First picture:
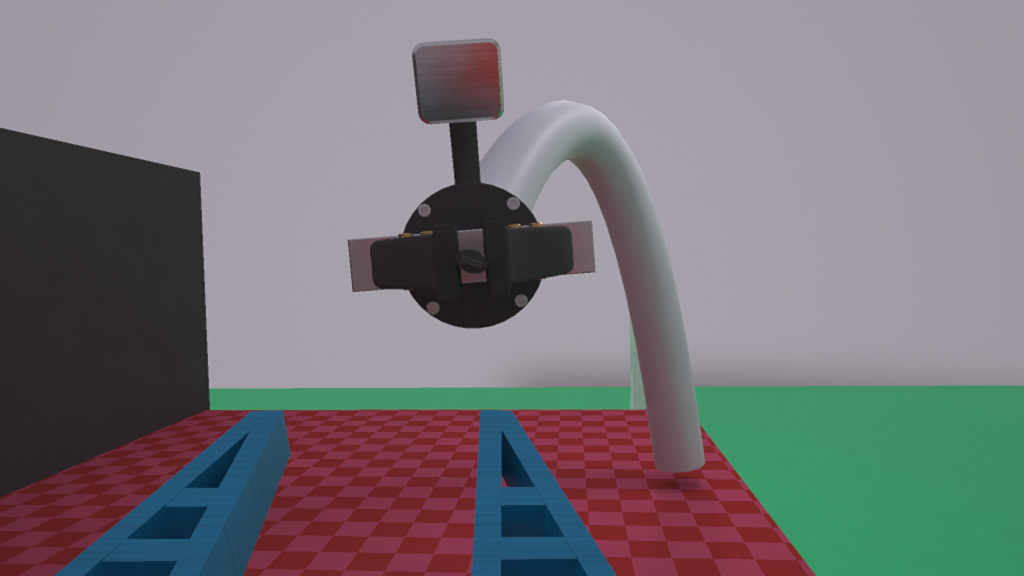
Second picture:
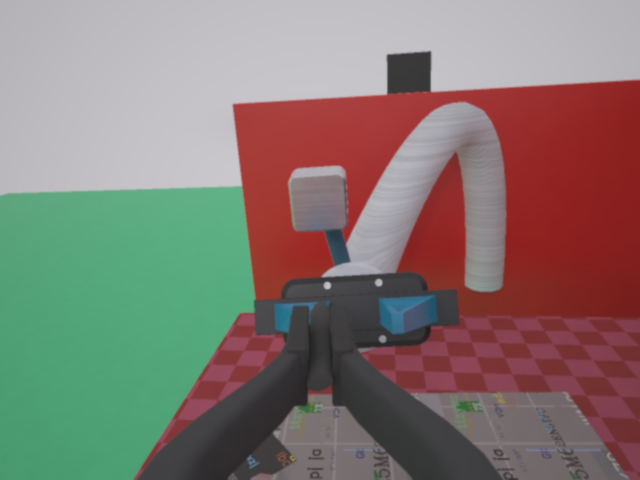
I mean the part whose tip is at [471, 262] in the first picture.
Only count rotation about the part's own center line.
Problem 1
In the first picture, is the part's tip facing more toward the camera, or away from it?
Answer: Toward
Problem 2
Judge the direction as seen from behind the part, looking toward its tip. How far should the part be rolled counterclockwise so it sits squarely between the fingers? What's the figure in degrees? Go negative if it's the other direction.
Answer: -25
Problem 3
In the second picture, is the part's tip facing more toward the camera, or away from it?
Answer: Away
